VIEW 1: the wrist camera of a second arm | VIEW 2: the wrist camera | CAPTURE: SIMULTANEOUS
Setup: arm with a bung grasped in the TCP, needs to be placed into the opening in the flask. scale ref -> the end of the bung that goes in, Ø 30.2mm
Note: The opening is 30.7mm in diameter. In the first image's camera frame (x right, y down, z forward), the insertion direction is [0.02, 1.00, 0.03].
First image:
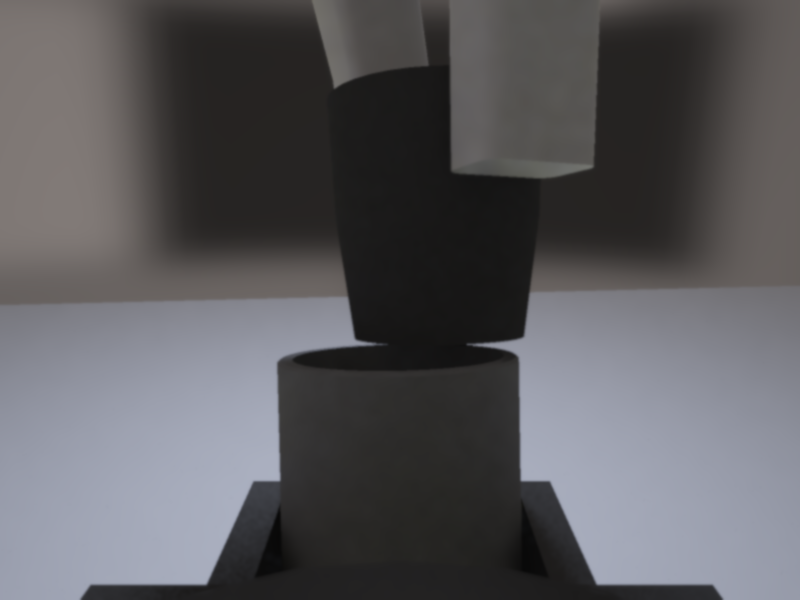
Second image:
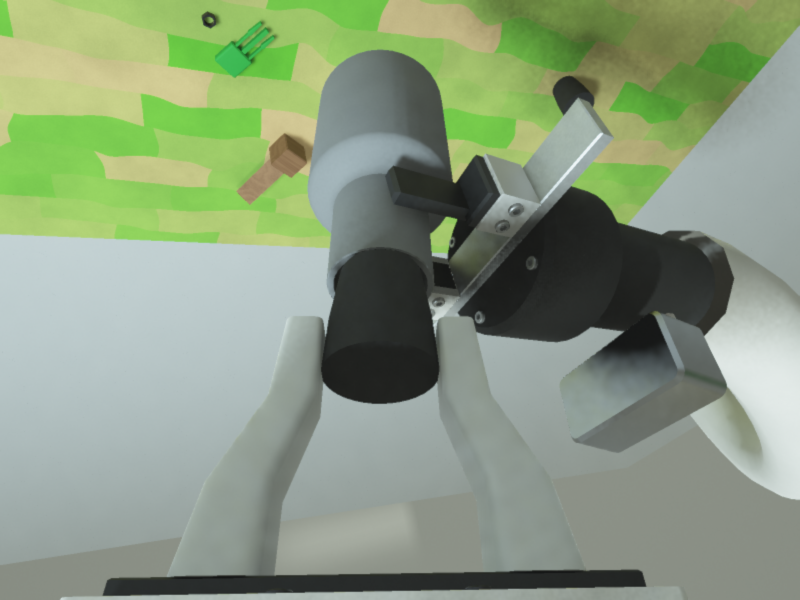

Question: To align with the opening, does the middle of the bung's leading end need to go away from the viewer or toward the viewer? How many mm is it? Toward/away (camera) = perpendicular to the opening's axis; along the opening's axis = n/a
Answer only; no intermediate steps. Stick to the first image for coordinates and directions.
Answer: toward, 3 mm

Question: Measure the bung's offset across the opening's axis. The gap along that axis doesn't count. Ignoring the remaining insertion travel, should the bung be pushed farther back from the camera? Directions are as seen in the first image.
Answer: No.

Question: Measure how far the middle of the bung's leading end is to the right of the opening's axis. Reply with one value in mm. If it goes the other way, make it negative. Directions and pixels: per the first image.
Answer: 6

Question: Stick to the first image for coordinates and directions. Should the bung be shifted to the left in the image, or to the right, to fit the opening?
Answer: It should be shifted to the left.
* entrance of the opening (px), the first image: (398, 355)
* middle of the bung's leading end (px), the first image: (438, 336)
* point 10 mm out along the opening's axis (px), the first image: (396, 287)
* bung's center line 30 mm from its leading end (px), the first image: (435, 136)
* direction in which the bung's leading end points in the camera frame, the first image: [0.02, 1.00, 0.03]
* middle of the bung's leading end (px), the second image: (380, 278)
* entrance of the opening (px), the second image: (380, 286)
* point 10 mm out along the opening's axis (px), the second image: (380, 310)
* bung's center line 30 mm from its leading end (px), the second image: (380, 358)
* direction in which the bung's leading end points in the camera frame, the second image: [-0.02, -0.77, 0.64]
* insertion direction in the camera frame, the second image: [-0.02, -0.77, 0.64]
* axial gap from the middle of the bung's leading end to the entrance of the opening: 2 mm
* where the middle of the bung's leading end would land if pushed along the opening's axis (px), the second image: (380, 272)
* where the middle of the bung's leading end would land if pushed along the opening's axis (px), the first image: (439, 352)

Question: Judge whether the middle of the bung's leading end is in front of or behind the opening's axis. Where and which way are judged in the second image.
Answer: in front
